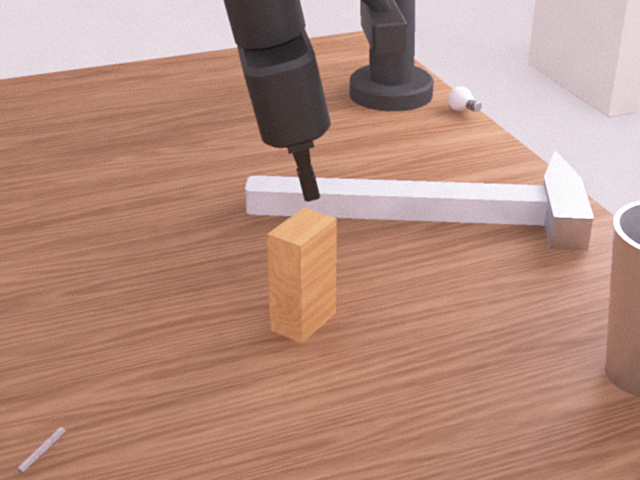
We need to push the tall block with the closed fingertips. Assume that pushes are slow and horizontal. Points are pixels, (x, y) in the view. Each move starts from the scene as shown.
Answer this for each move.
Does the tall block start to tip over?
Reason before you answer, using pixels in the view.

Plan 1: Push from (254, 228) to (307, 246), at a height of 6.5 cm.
Center of mass: (302, 275)
The push is 6.5 cm up, and the edge of the base is 1.4 cm past the center of mass.
Tipping takes table friction over about 0.2, and most tables have more.
Answer: Yes

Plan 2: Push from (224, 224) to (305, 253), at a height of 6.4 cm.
Center of mass: (302, 275)
The push is 6.4 cm up, and the edge of the base is 1.4 cm past the center of mass.
Tipping takes table friction over about 0.2, and most tables have more.
Answer: Yes
